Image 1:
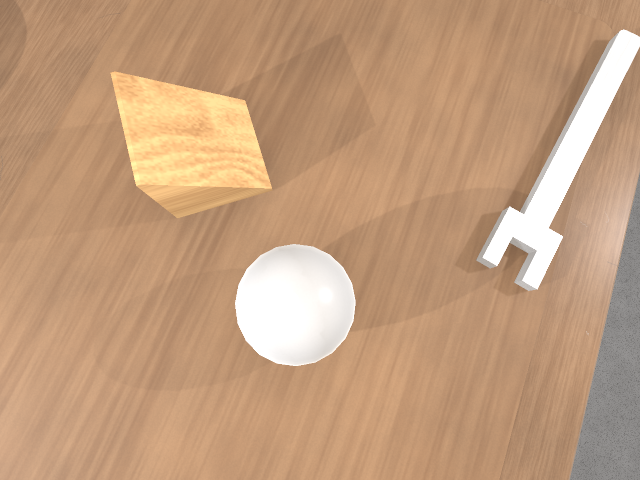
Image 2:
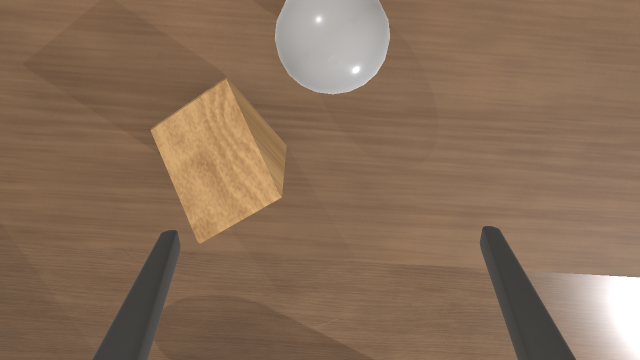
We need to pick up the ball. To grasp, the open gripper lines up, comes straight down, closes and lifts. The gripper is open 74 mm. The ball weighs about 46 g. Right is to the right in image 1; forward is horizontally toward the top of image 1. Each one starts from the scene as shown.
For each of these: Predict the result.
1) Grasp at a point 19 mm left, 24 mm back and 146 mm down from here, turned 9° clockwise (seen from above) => A finger hits the ball on the way in.
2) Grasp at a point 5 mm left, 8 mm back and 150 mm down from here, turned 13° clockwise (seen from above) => It's held firmly, and lifts cleanly.
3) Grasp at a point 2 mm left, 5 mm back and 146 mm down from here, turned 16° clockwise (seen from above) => It's held firmly, and lifts cleanly.
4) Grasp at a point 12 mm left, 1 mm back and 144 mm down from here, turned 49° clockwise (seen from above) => It's held firmly, and lifts cleanly.
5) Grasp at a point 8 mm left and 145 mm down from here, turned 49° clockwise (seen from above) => It's held firmly, and lifts cleanly.
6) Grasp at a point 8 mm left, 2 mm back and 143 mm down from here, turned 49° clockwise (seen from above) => It's held firmly, and lifts cleanly.
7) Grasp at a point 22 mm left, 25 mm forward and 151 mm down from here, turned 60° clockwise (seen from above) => A finger catches its edge, and pushes it aside.
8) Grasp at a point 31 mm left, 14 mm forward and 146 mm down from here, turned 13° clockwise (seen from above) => A finger catches its edge, and pushes it aside.
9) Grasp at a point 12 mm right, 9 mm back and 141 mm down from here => It slips out as the fingers close.
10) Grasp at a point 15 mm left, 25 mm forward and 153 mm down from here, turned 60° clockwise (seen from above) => It slips out as the fingers close.
